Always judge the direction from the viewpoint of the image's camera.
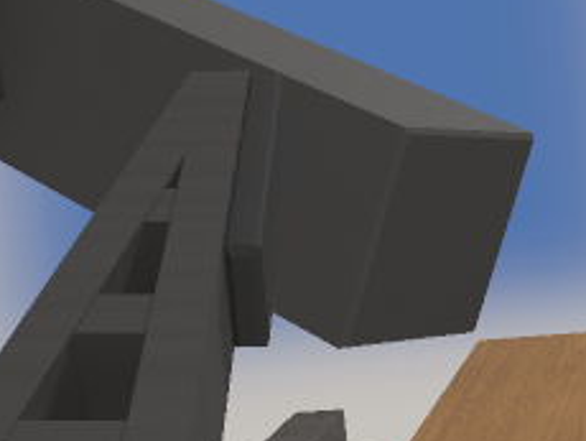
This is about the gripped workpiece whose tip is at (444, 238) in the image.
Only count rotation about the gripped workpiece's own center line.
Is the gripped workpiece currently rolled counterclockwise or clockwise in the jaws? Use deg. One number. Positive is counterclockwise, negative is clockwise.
-2
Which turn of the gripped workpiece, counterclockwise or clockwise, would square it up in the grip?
Counterclockwise
